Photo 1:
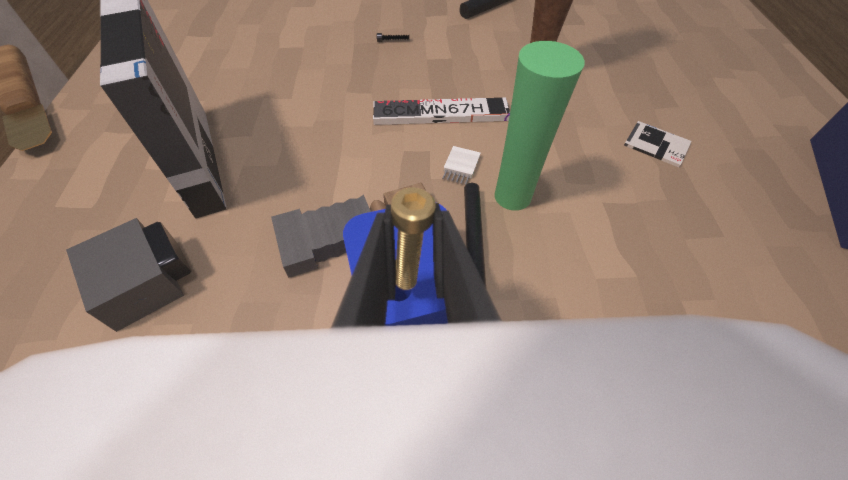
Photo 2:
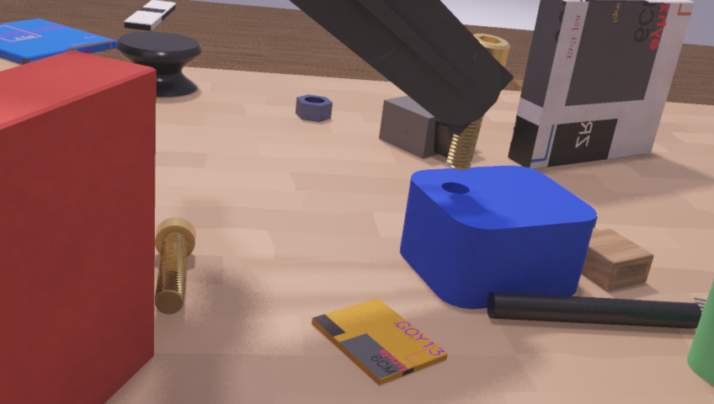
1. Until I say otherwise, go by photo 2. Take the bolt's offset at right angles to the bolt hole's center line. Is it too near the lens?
Yes
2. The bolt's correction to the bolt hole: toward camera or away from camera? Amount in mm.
Away from camera, 3.1 mm.
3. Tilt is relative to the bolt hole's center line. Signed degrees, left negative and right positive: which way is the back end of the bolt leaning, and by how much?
+3.6°
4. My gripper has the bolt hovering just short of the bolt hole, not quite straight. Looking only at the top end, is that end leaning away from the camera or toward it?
Toward the camera.
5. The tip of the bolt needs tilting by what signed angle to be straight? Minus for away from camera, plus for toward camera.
+3.5°
